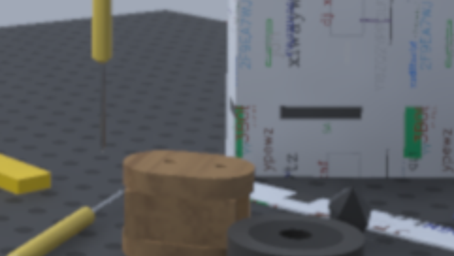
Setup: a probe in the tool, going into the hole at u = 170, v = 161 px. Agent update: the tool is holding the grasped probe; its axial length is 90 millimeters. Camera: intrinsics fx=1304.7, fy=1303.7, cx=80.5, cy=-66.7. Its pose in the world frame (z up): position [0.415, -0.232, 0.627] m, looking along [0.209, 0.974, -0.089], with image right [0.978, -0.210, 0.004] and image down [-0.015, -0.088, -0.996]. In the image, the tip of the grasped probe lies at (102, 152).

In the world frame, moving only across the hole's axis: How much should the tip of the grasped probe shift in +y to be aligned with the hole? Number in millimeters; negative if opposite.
-2.6
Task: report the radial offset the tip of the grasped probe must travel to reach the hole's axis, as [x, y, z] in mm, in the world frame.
[22.6, -2.6, 0.0]
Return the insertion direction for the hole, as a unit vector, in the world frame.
[0.00, 0.00, -1.00]
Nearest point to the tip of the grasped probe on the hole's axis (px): (170, 151)
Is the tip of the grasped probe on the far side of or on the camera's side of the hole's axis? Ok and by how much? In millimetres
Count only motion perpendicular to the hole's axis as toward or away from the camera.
Unclear from this view: somewhere between 6.0 mm to the camera's side and 4.0 mm to the far side. I'd look again from closer, or from another side.
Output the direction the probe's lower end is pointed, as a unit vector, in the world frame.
[0.06, 0.21, -0.98]
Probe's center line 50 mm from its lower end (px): (102, 10)
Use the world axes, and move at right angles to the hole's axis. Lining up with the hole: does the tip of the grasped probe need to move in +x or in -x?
+x
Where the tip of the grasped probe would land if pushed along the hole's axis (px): (102, 162)
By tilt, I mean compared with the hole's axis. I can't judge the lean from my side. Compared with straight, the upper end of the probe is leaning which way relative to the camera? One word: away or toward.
toward
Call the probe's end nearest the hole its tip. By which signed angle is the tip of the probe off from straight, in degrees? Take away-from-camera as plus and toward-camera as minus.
+13°
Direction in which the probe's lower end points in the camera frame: [0.01, 0.95, 0.30]
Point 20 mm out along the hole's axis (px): (171, 101)
